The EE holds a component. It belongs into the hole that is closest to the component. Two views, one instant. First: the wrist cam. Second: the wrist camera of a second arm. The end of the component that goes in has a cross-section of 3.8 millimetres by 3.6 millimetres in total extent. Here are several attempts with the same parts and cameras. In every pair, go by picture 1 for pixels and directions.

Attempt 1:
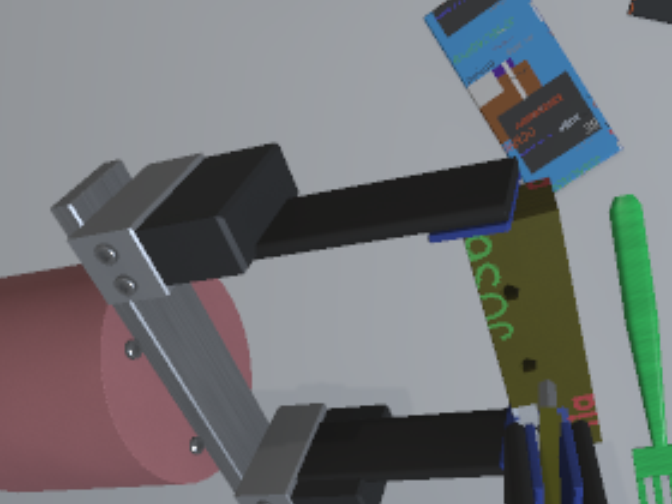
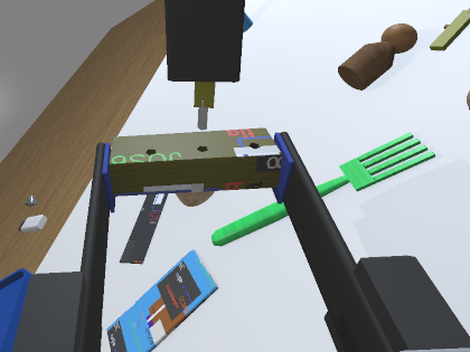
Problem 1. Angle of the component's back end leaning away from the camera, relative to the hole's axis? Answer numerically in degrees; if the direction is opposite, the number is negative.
+1.3

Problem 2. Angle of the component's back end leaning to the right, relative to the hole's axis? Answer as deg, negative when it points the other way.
-5.7

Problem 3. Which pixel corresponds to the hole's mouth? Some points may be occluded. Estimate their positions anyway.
(528, 365)

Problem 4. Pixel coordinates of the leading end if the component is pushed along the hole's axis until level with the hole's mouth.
(543, 364)

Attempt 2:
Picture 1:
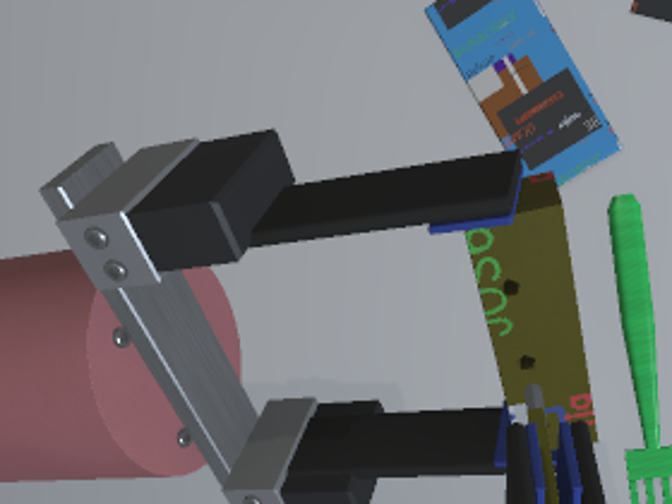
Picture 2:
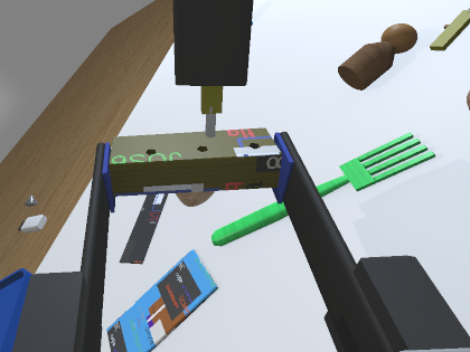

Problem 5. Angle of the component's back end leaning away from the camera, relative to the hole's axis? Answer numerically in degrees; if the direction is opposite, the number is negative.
0.0

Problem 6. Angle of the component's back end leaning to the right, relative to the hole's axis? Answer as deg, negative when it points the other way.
0.0

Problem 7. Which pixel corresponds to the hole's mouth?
(526, 362)

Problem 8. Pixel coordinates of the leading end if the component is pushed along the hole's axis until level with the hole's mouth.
(530, 372)

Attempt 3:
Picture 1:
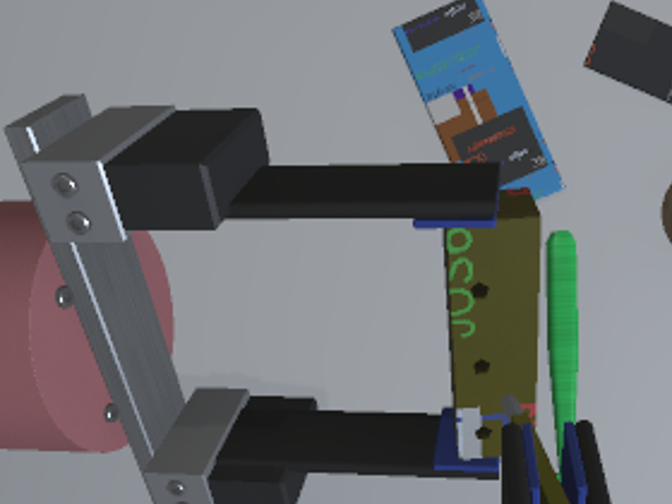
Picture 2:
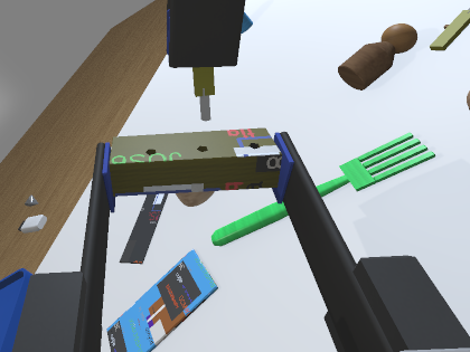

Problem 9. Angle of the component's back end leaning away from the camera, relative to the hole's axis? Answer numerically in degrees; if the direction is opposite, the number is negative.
-2.5

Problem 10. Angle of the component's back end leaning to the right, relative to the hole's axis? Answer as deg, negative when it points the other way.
+6.1

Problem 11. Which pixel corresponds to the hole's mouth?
(481, 367)

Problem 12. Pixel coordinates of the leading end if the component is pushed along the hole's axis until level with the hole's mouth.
(501, 372)

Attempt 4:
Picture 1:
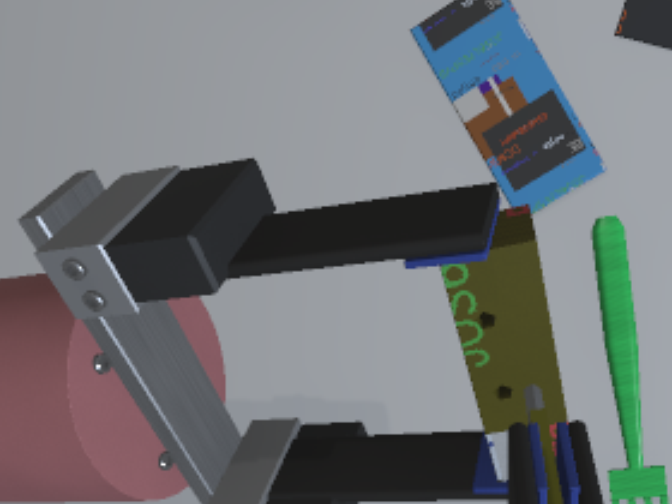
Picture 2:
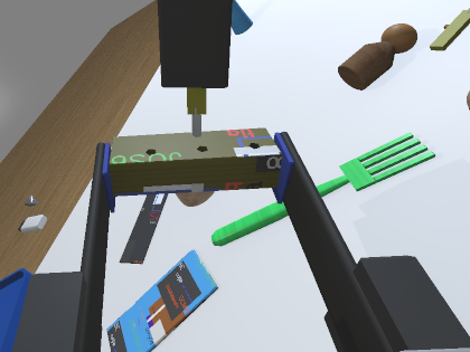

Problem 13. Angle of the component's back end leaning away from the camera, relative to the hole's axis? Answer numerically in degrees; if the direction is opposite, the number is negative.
-0.9

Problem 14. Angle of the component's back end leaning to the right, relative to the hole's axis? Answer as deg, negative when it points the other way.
+0.3

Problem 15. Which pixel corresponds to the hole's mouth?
(503, 392)

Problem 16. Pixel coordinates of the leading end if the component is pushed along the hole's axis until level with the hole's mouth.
(531, 383)

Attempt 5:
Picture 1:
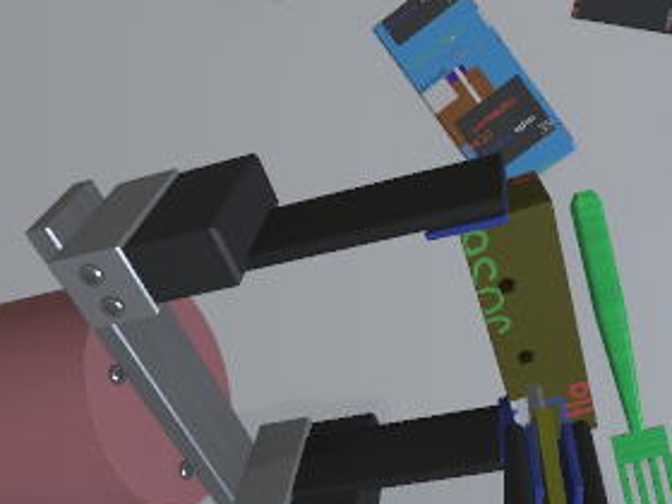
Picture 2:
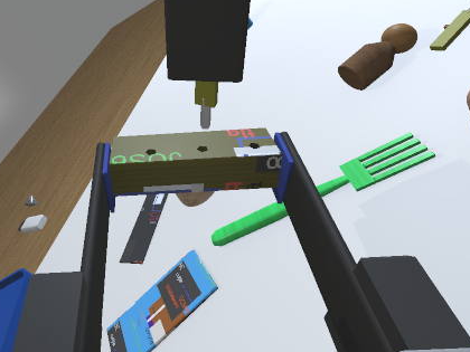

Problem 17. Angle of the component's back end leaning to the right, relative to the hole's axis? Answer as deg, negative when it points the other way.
-7.0

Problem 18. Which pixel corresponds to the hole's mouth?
(525, 357)

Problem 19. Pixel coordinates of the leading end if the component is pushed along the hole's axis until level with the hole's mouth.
(523, 360)

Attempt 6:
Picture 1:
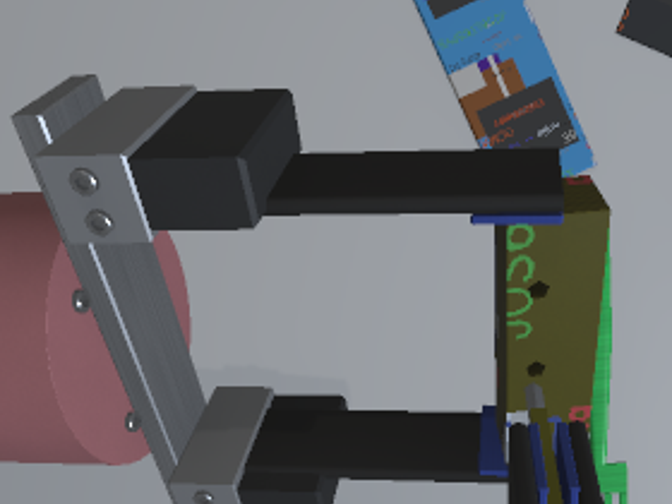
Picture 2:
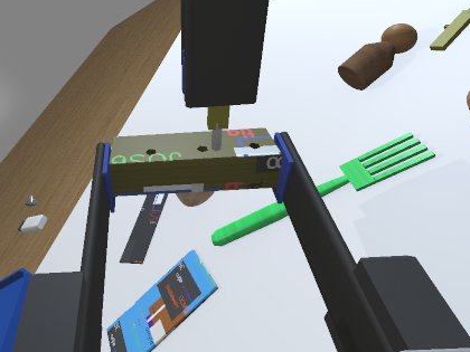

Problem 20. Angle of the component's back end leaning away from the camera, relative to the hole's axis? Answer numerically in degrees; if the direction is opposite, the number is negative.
-1.8

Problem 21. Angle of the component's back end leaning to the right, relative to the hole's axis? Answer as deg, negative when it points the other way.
-5.3

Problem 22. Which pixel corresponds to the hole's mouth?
(535, 369)

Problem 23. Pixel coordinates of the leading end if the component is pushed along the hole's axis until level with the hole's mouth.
(532, 388)
